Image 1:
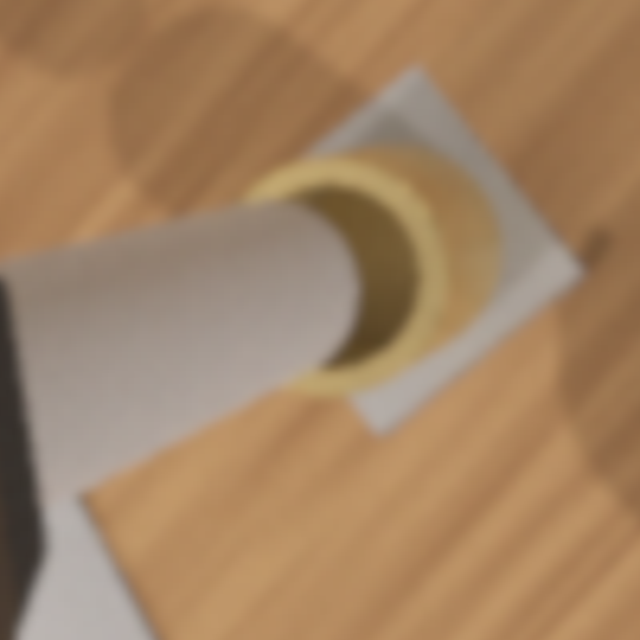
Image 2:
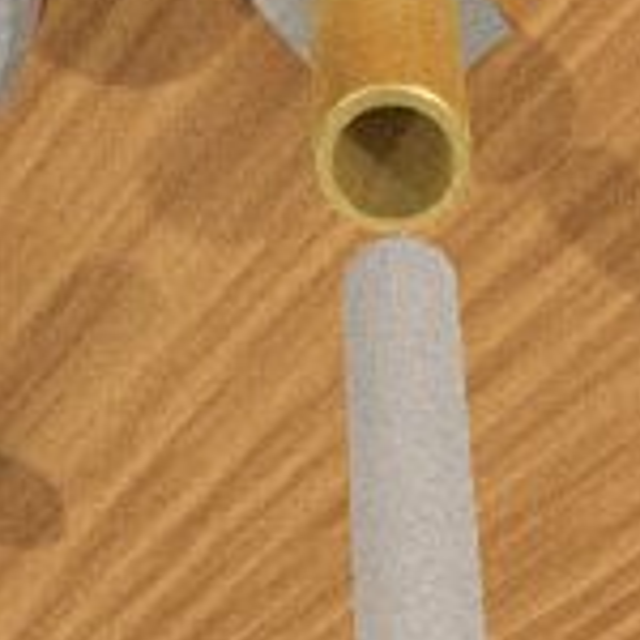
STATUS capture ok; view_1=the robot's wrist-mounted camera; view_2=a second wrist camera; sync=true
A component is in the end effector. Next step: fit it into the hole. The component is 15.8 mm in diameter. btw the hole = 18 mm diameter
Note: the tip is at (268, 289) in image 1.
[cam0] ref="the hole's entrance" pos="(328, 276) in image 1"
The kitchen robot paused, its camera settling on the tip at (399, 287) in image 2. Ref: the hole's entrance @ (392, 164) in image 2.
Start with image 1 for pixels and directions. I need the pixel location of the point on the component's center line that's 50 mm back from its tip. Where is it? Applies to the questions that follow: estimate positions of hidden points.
(90, 356)
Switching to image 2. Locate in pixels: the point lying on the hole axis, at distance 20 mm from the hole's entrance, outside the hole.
(398, 263)
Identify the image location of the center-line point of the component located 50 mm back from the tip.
(417, 578)
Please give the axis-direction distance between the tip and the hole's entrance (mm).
23.6 mm
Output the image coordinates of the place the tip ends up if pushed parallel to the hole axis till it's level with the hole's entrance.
(393, 170)
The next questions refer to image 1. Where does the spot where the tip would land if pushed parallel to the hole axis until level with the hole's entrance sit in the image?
(328, 267)
